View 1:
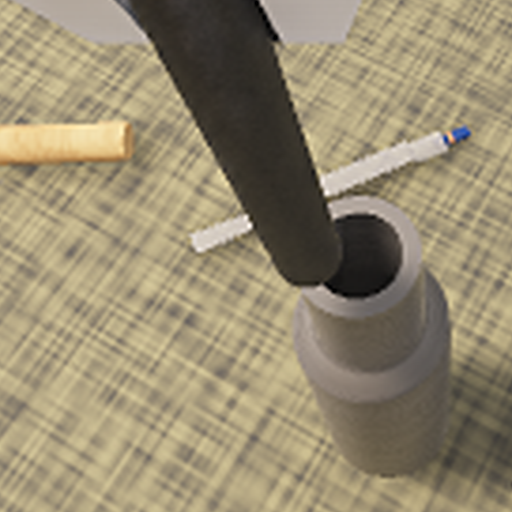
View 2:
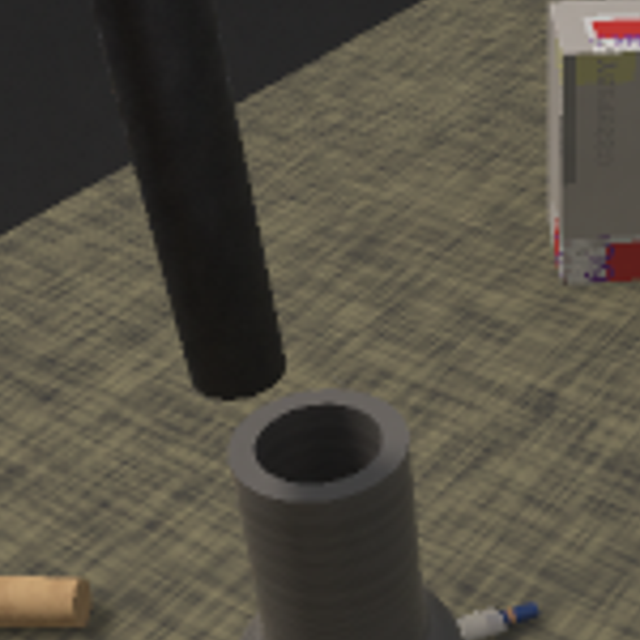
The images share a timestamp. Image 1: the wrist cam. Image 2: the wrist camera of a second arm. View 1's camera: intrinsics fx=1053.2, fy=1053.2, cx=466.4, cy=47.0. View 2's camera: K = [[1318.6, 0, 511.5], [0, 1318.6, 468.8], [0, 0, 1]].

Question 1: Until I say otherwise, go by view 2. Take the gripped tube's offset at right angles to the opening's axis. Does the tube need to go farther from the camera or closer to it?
Farther from the camera, by 3 mm.
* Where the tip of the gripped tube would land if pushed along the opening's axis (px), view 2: [257, 470]
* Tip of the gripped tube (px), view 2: [238, 369]
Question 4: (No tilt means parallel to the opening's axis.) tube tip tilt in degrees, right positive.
1.9
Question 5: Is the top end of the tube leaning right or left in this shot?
Left.
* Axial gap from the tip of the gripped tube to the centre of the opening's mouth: 0.015 m
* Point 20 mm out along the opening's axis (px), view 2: [298, 303]
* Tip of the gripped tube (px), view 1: [308, 254]
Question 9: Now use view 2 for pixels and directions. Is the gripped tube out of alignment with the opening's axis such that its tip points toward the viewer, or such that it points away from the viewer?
Away
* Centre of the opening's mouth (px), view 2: [318, 442]
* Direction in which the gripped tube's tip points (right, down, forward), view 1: [0.00, 0.47, 0.88]
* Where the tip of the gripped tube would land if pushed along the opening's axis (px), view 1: [318, 286]
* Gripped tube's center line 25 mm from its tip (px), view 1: [284, 199]
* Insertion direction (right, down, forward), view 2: [0.02, 0.77, 0.64]
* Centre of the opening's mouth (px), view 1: [357, 255]
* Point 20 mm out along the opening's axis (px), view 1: [348, 208]
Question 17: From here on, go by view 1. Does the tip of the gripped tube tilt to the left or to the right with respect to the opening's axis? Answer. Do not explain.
Right
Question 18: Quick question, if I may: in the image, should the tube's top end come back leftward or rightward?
It should come back 1.9° rightward.
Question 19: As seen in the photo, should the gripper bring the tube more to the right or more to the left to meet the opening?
It should bring it more to the right.
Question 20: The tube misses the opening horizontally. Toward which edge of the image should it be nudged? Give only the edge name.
right
